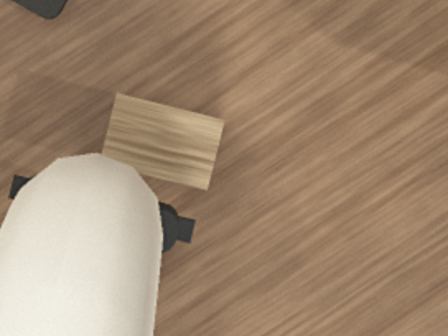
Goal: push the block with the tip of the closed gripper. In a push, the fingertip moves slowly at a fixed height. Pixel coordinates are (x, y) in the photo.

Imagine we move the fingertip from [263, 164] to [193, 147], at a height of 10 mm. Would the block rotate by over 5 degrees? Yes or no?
No

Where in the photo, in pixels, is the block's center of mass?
[162, 141]

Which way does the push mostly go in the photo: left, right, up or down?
left
